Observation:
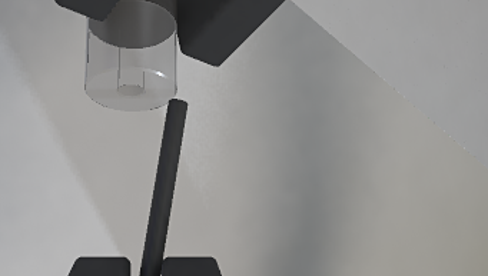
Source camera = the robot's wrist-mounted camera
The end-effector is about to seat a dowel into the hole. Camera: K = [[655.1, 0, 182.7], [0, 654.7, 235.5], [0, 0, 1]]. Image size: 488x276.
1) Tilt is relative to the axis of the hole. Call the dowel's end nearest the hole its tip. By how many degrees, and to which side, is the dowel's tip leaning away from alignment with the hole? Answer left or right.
9 degrees, right

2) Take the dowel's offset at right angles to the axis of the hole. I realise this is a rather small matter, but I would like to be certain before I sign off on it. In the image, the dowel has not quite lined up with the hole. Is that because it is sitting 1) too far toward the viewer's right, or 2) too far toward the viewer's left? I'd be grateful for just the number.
1

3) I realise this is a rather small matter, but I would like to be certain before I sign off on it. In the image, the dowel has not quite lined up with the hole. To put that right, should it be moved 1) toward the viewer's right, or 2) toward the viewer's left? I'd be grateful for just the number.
2

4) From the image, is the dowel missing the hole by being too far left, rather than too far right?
No

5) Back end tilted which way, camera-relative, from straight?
Away from the camera.

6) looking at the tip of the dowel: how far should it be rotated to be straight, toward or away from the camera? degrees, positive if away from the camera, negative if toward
+5°

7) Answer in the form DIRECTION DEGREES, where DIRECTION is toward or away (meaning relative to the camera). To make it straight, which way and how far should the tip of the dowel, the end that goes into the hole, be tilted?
away 5
